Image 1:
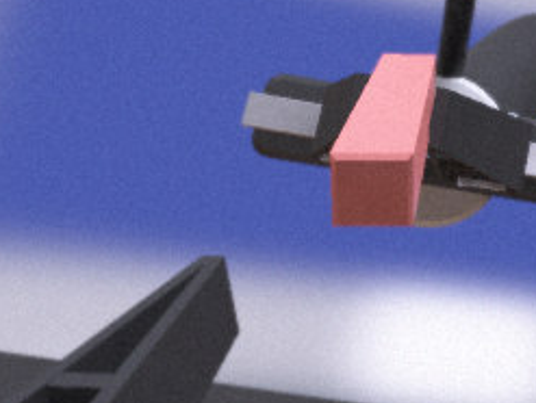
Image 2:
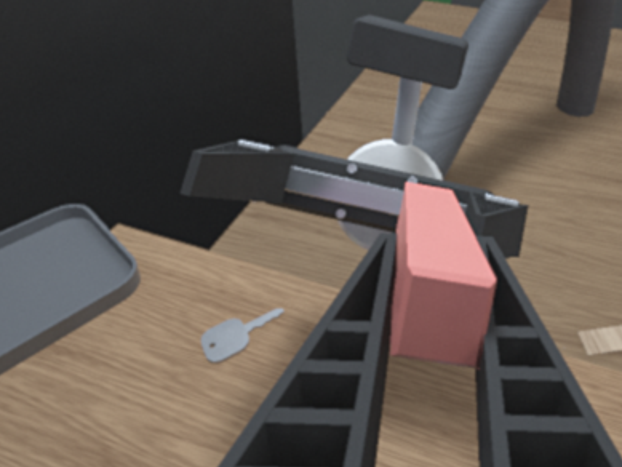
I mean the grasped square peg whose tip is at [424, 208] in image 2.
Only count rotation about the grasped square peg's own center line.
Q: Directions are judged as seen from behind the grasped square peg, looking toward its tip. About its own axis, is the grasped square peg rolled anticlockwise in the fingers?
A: No

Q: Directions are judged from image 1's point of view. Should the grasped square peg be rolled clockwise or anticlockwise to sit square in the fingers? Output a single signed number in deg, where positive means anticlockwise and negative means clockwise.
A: -9

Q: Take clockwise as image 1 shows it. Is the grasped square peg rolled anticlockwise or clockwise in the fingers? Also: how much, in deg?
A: 9° anticlockwise
